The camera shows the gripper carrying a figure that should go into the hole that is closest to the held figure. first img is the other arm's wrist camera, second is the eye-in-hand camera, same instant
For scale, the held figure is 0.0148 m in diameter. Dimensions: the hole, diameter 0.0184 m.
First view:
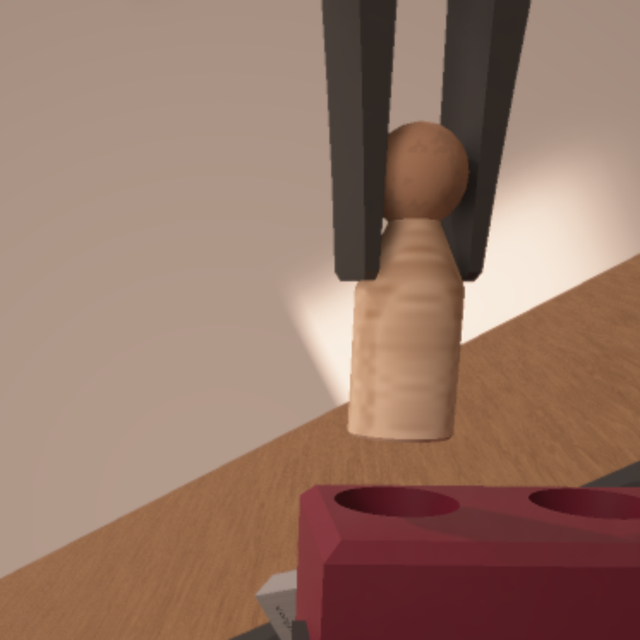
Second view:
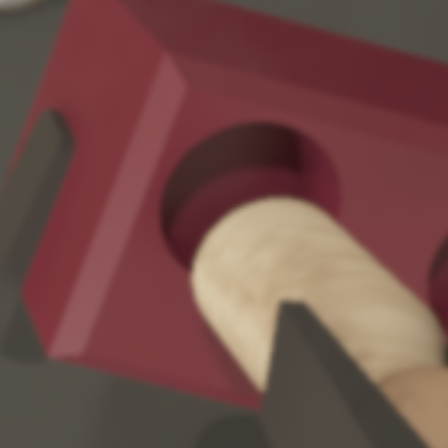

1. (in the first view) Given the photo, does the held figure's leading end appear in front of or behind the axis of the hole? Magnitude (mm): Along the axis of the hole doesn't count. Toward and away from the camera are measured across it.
in front, 3 mm
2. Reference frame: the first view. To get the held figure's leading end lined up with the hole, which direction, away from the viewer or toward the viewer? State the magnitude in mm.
away, 3 mm
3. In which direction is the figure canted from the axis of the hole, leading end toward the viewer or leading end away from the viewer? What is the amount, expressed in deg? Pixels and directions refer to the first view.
toward, 2°
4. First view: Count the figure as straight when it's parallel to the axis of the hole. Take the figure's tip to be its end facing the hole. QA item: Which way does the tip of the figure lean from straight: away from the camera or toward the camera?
The tip leans 2° toward the camera.
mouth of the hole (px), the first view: (396, 500)
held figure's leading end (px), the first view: (399, 435)
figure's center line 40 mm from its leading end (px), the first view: (419, 132)
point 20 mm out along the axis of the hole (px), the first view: (405, 364)
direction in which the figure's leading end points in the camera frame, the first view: [-0.02, 0.97, 0.23]
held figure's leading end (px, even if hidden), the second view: (269, 270)
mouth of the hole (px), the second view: (250, 206)
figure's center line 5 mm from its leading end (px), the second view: (288, 291)
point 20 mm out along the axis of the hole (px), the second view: (323, 294)
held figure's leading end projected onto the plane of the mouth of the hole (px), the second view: (235, 227)
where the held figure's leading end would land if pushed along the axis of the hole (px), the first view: (395, 505)
